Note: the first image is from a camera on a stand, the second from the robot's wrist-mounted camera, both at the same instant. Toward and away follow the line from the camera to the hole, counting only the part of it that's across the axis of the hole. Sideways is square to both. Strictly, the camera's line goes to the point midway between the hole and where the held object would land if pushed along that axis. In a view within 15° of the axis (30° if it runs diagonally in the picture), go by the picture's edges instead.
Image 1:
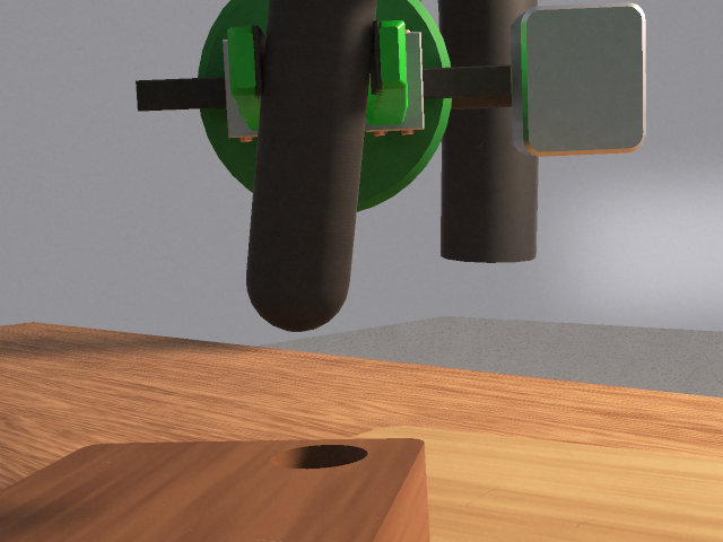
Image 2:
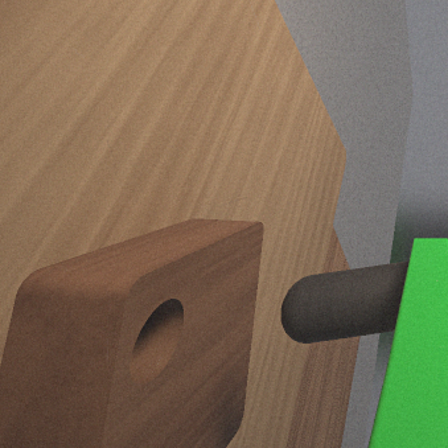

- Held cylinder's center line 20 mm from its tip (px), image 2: (339, 303)
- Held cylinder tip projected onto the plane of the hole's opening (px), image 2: (201, 306)
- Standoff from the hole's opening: 30.0 mm
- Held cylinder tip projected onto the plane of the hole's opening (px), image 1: (303, 480)
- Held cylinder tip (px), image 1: (293, 329)
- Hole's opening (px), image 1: (319, 456)
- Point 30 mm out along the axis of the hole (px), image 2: (254, 346)
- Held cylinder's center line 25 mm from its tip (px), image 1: (304, 202)
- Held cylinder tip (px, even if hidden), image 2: (283, 311)
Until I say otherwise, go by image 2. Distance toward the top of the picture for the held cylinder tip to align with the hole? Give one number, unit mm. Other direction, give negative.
-9.5
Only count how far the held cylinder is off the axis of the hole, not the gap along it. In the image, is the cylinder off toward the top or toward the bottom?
Top
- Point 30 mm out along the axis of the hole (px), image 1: (310, 318)
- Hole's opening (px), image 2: (159, 339)
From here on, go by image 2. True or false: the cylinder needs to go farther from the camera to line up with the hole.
False
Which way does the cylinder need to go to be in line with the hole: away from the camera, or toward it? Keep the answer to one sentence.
It needs to go toward the camera.
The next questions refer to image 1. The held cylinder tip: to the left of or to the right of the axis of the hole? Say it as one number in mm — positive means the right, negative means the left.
-3.6
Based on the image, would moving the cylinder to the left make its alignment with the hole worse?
Yes
